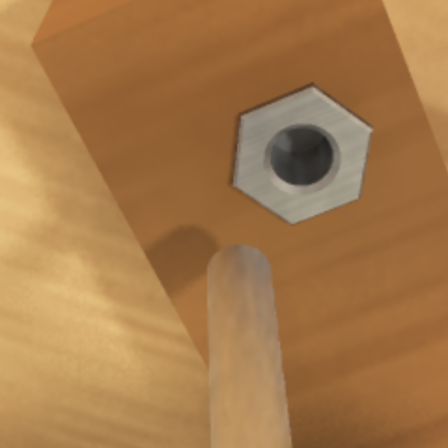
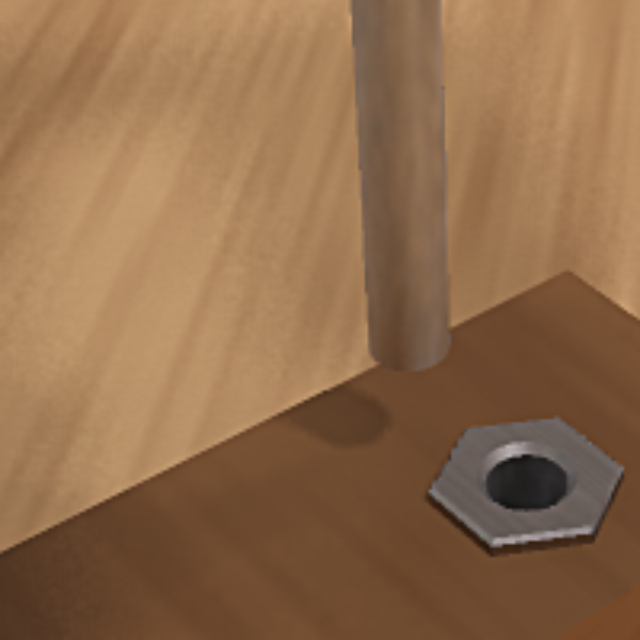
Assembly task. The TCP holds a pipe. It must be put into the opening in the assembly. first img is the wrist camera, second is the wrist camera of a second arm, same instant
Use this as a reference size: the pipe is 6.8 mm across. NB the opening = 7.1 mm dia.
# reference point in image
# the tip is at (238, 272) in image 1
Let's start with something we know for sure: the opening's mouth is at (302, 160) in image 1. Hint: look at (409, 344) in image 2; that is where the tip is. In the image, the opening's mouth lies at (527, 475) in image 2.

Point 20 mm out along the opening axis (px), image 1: (314, 244)
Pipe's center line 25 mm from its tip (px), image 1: (249, 420)
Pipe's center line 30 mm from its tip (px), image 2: (397, 42)
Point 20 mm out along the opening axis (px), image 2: (532, 285)
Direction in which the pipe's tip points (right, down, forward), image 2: [-0.04, 0.86, 0.51]
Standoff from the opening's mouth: 10.4 mm
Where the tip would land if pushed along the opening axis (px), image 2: (410, 440)
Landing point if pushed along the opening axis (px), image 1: (238, 228)
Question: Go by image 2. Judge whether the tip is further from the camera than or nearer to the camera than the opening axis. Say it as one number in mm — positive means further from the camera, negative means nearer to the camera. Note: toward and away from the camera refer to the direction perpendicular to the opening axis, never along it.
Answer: 4.7
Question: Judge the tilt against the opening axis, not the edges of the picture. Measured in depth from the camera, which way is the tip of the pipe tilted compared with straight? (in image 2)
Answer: Away from the camera
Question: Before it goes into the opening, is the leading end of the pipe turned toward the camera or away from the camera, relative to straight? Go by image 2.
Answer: away
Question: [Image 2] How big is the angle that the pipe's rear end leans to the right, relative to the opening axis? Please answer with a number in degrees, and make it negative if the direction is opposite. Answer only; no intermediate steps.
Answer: -1
